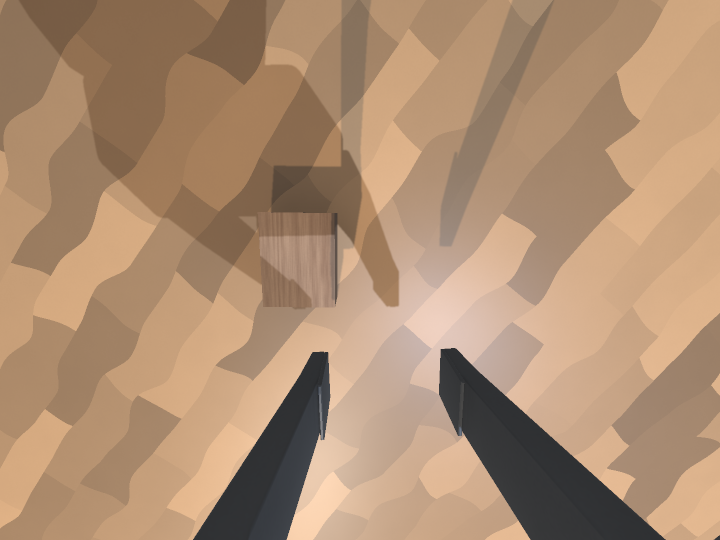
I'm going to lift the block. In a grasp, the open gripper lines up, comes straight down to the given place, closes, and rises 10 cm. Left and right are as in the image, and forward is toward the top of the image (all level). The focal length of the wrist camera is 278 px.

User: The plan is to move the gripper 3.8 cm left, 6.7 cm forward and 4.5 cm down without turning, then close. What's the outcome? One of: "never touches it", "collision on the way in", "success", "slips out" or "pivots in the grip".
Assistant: success
